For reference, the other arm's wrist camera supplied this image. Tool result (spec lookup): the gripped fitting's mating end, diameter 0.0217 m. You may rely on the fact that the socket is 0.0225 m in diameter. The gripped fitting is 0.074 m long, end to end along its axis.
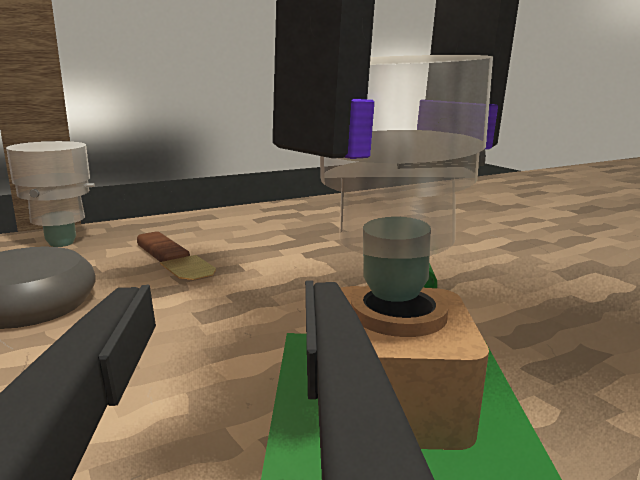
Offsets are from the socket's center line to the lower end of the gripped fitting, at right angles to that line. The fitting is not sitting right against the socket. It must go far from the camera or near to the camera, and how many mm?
Near to the camera, by 1.2 mm.
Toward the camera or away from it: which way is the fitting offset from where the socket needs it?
Away
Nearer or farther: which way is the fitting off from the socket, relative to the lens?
Farther
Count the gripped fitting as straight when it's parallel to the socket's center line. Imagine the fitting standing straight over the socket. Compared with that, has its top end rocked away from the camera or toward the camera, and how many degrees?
Toward the camera, 4 degrees.
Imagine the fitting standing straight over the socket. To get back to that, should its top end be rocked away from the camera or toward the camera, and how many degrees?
Away from the camera, 4 degrees.
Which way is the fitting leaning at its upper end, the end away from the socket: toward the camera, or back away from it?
Toward the camera
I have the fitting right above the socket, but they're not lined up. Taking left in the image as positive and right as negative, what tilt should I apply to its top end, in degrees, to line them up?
-3°
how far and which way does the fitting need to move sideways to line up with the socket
1.5 mm right
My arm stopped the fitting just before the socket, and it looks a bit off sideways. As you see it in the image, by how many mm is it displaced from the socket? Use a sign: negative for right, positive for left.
+1.5 mm
